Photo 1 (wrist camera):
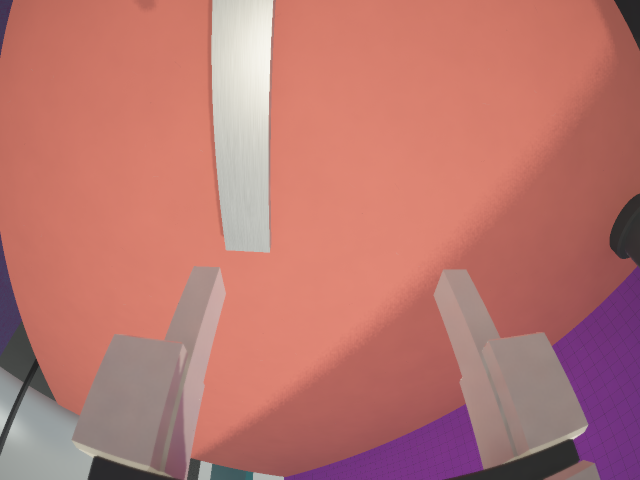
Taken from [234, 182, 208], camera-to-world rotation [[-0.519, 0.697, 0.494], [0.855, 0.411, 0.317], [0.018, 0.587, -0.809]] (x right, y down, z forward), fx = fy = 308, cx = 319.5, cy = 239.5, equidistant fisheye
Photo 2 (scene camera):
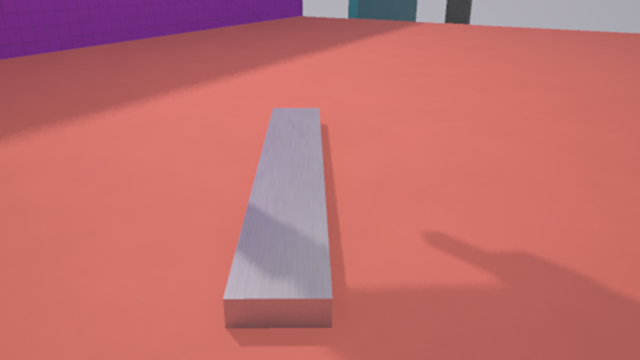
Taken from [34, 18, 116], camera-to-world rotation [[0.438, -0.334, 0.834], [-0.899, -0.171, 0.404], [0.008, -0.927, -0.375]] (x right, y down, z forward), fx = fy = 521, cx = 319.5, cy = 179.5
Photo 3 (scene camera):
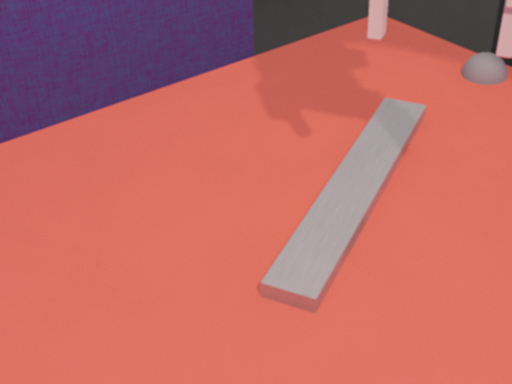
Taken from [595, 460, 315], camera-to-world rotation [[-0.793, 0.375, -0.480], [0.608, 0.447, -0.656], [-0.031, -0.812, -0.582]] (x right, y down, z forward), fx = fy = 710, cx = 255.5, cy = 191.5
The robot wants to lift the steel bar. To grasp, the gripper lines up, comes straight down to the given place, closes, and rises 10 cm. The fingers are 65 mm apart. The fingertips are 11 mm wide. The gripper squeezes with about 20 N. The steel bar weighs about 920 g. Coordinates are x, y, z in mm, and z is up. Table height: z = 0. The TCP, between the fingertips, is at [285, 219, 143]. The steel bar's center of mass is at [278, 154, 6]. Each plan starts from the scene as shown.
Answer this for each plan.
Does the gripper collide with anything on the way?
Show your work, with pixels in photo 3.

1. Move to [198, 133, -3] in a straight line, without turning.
Path of the gripper's tip: [438, 45] to [407, 148]
Height above the table: 143 mm to -3 mm
After 171 mm, a finger hits the steel bar at [361, 132].
Answer: Yes

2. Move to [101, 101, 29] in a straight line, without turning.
Path of the gripper's tip: [438, 45] to [459, 65]
Height above the table: 143 mm to 29 mm
Nothing is in the way.
Answer: No

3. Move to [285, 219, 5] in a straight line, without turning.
Path of the gripper's tip: [438, 45] to [414, 232]
Height above the table: 143 mm to 5 mm
After 131 mm, a finger hits the steel bar at [357, 215].
Answer: Yes

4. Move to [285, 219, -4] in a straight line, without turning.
Path of the gripper's tip: [438, 45] to [413, 241]
Height above the table: 143 mm to -4 mm
After 131 mm, a finger hits the steel bar at [357, 215].
Answer: Yes
